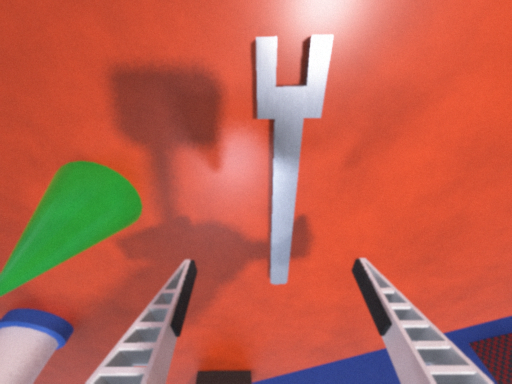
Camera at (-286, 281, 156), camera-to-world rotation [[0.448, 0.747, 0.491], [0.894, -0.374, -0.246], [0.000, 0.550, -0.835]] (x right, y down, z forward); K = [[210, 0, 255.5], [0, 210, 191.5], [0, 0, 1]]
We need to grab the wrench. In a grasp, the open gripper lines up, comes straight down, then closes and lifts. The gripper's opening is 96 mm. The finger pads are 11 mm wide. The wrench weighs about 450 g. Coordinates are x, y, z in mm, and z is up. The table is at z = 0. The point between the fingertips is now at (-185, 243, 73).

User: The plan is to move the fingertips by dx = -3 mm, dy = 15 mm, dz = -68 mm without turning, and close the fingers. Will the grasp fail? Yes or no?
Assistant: No
